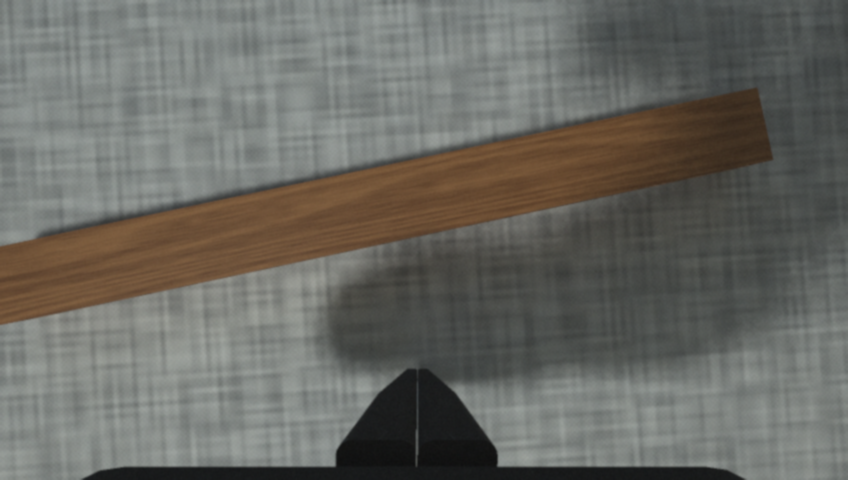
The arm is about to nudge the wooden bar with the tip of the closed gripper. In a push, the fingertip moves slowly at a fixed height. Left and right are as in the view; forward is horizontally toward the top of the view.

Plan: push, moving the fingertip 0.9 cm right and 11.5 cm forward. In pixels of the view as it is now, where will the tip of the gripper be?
[443, 45]

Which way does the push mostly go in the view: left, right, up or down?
up

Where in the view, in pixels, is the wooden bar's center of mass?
[380, 208]

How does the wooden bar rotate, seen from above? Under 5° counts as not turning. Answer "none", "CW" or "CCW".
CCW
